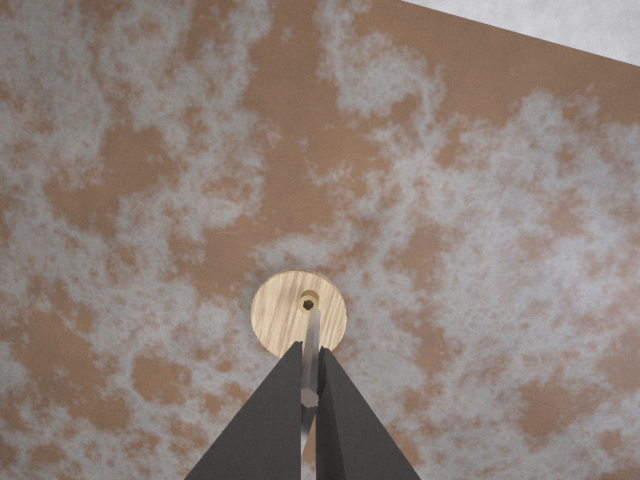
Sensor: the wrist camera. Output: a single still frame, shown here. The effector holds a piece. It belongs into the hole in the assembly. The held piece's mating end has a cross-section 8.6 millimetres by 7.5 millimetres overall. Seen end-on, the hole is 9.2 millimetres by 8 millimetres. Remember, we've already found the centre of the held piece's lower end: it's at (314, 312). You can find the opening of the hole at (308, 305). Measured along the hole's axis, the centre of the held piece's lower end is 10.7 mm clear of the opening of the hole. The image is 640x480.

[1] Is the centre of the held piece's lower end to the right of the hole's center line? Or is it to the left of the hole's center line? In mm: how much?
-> right, 5.9 mm
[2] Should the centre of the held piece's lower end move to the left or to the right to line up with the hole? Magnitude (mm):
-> left, 5.9 mm
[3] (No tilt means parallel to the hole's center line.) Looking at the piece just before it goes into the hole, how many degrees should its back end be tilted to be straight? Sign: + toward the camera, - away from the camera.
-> -4.8°
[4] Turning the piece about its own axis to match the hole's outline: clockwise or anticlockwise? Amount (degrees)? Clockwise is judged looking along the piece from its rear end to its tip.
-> anticlockwise, 3.4 deg
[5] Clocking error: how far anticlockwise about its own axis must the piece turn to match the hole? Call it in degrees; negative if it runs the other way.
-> 3.4
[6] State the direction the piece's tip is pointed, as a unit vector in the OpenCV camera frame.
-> [0.02, -0.08, 1.00]
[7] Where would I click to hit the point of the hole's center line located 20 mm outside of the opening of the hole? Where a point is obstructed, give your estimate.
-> (304, 318)
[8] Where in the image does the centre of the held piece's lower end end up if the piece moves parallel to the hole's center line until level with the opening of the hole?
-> (316, 305)
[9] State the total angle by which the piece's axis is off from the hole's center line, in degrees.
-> 5.2 deg
